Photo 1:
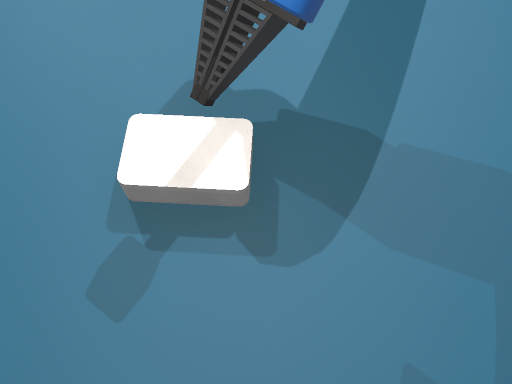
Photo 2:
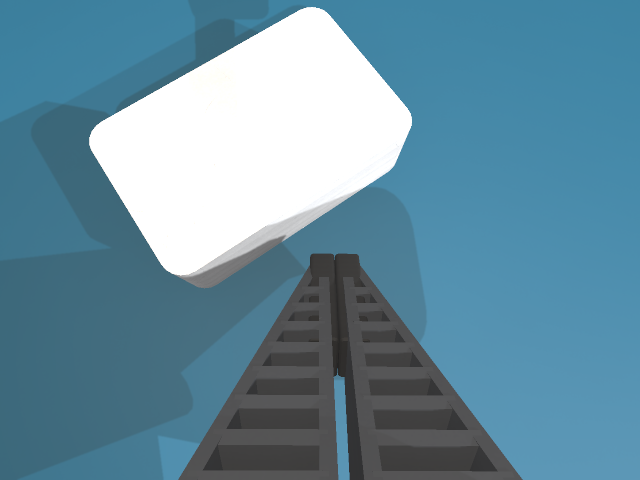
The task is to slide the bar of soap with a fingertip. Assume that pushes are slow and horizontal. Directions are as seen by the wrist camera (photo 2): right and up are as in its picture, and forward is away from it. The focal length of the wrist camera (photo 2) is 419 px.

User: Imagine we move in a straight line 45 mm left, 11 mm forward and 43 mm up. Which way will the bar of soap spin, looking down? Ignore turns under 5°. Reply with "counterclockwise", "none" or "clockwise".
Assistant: clockwise

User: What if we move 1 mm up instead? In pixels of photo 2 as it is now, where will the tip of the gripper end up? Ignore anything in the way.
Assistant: (335, 268)

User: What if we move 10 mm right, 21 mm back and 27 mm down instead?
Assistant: (374, 378)

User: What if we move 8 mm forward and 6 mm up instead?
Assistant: (333, 251)

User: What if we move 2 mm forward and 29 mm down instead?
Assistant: (333, 360)
